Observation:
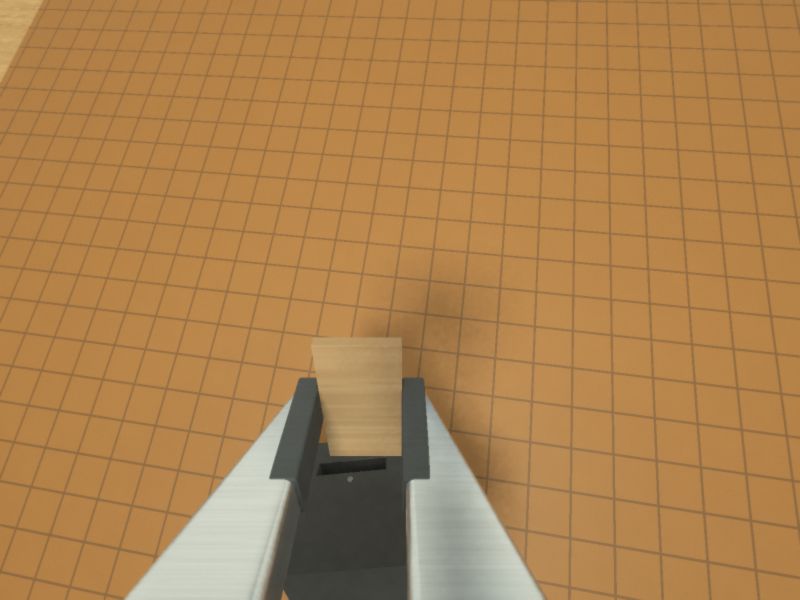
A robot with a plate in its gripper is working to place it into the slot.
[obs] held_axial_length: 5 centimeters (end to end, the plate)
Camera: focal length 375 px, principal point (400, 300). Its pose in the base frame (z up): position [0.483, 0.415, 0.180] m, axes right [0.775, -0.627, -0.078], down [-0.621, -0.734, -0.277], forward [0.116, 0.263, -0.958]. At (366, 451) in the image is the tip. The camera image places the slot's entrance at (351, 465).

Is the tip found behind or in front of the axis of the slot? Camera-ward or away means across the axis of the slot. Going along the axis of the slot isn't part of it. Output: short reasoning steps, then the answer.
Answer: Tip at (366, 451), slot at (351, 465)
Gap along the axis ≈ 13.5 mm
Pushed straight in, it lands at (372, 475)
Its miss has a component of 16.6 px toward the viewer
Scale that way ≈ 2.28 px/mm
Offset = 16.6 / 2.28 = 7.3 mm
Answer: in front

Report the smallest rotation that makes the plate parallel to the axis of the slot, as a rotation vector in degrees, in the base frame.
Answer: [-6, -2, 5]

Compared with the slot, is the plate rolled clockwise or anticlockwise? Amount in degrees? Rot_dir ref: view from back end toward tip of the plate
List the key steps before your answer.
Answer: Across its tip, its midline runs from (330, 451) to (401, 451)
Matched to the slot, that would run from (330, 452) to (401, 451)
So it's rolled about 1° clockwise
Answer: clockwise, 1°

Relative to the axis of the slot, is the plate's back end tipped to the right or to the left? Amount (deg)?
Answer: right, 6°

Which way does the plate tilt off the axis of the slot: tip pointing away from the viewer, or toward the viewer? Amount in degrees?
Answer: away, 6°

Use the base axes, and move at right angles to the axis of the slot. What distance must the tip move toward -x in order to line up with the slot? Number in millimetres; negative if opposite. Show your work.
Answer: Move to the right ≈ -6.3 mm, along [0.92, -0.34, -0.21]
Move away from the viewer ≈ 7.3 mm, along [0.13, 0.74, -0.66]
x: -6.3 × 0.92 + 7.3 × 0.13 = -4.8 mm
Answer: 4.8

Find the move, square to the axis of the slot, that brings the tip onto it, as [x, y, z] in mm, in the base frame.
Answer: [-4.8, 7.6, -3.5]

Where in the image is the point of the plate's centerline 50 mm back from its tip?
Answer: (357, 342)

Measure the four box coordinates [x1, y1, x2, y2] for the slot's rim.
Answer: [317, 456, 385, 475]

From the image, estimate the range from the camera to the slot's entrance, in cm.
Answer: 15.8 cm

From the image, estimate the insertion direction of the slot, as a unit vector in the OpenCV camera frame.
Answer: [0.12, 0.86, 0.50]

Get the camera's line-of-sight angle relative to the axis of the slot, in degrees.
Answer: 39°

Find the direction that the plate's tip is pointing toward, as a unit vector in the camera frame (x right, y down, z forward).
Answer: [0.00, 0.83, 0.56]
